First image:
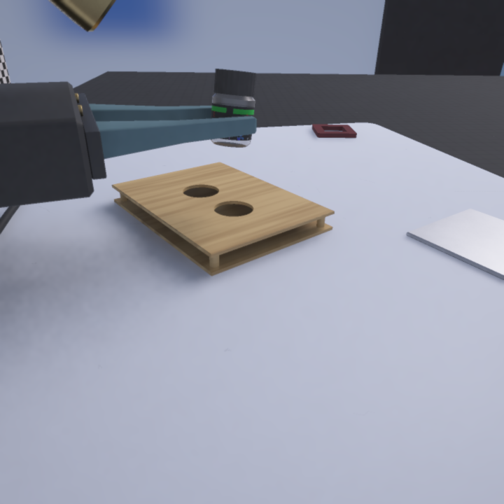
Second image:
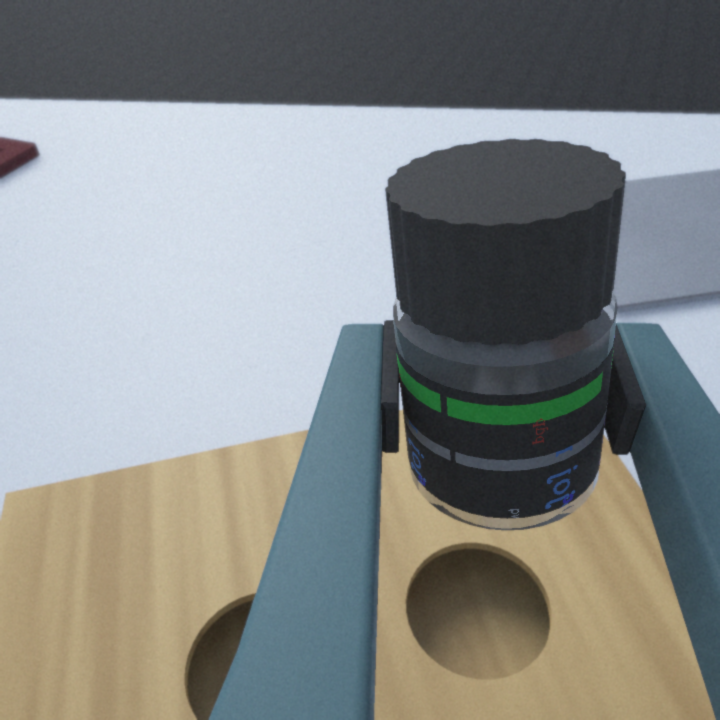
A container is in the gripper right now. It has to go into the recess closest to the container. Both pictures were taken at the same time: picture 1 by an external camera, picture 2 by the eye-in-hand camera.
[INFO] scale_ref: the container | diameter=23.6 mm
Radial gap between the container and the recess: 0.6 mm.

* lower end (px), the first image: (230, 144)
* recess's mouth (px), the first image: (233, 208)
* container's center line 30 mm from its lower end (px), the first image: (234, 88)
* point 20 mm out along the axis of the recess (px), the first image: (233, 177)
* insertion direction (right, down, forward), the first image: [-0.02, 0.87, 0.49]
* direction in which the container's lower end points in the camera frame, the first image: [-0.10, 0.92, 0.37]
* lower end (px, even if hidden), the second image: (501, 469)
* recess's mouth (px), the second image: (477, 605)
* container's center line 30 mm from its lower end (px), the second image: (501, 260)
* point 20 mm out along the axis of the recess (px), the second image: (487, 540)
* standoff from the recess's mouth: 0.0398 m
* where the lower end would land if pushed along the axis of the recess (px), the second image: (478, 616)
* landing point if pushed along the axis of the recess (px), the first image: (230, 208)

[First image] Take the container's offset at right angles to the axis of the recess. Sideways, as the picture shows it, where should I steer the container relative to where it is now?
Further right

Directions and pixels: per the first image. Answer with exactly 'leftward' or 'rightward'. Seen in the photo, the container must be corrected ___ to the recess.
rightward

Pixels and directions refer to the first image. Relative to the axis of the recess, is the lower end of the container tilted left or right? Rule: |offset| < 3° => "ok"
left

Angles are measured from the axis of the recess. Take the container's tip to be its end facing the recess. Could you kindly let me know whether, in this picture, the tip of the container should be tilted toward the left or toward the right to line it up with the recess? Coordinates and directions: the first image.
The tip should be tilted toward the right.

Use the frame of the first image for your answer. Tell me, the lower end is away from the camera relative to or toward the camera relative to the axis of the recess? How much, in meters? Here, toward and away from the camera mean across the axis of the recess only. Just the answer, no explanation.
toward, 0.0006 m

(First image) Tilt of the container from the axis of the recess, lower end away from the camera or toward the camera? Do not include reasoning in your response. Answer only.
toward

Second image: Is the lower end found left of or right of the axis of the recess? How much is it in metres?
right, 0.0004 m

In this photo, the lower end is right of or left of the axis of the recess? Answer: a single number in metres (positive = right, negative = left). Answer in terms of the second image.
0.0004
